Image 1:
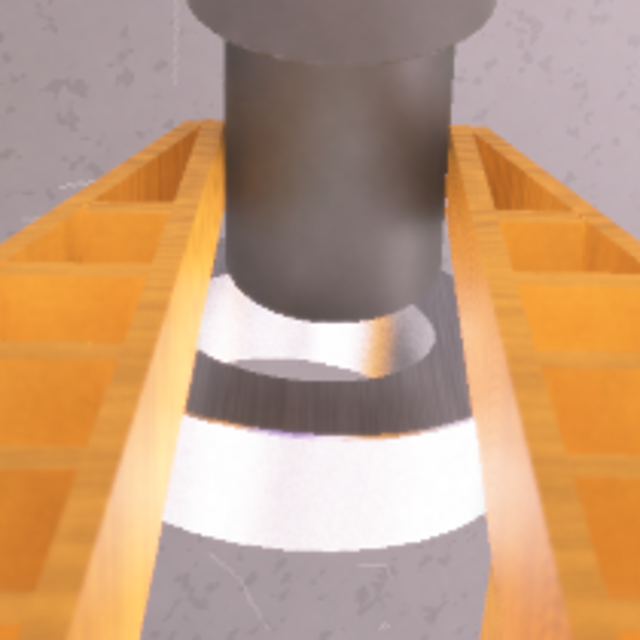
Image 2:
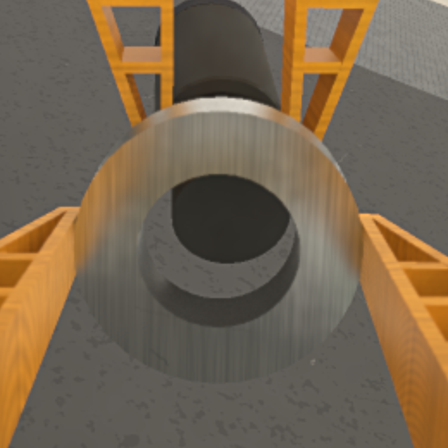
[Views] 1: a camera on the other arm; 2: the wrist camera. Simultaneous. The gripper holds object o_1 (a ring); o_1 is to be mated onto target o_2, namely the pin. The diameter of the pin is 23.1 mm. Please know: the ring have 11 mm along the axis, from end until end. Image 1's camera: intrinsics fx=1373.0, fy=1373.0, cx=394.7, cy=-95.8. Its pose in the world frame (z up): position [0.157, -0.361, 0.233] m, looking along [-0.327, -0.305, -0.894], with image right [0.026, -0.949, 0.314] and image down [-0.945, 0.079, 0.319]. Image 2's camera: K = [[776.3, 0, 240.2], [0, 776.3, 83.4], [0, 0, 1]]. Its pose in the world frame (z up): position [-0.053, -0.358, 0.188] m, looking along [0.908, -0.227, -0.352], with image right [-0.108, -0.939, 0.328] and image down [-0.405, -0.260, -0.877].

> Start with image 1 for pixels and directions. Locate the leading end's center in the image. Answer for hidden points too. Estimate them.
(304, 320)

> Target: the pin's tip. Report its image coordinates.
(333, 253)

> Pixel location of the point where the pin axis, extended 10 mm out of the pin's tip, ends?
(331, 329)

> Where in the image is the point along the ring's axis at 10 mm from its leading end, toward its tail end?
(294, 409)

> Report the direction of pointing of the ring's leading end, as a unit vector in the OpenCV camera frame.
[0.12, -0.99, -0.11]

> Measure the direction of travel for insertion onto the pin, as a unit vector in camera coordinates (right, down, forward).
[0.04, -0.93, -0.37]

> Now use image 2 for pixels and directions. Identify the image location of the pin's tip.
(231, 216)

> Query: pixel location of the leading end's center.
(219, 228)

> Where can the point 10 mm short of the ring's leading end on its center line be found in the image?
(219, 250)

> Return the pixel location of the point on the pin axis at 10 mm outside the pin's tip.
(236, 249)

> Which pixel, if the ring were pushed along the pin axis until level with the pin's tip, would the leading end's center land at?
(217, 206)

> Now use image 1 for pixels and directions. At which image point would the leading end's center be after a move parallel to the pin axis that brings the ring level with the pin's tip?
(305, 266)

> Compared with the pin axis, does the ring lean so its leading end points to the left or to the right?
right

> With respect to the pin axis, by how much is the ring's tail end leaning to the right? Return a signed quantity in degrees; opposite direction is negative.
-5.0

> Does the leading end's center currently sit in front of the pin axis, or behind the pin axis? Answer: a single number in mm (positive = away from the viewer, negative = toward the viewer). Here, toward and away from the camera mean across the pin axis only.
-2

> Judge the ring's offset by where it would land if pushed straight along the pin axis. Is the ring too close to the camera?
Yes.

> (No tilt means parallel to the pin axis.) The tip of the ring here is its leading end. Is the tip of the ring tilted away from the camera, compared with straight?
Yes

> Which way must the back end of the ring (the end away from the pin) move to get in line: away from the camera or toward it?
Away from the camera

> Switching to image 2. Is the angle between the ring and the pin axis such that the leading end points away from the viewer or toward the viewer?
away

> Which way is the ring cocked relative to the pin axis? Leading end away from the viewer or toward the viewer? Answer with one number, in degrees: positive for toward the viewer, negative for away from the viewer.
-15.8
